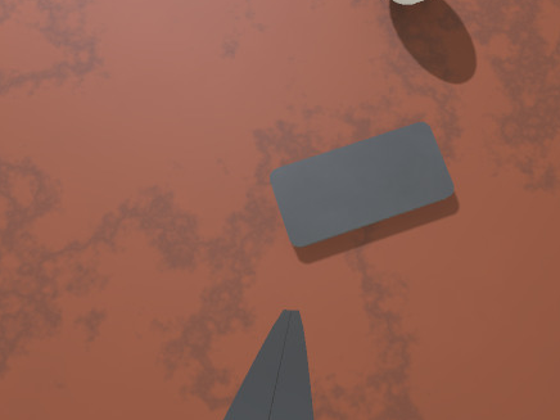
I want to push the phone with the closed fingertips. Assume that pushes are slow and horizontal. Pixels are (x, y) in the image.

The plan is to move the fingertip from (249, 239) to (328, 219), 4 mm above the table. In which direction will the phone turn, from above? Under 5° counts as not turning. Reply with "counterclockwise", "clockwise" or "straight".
counterclockwise
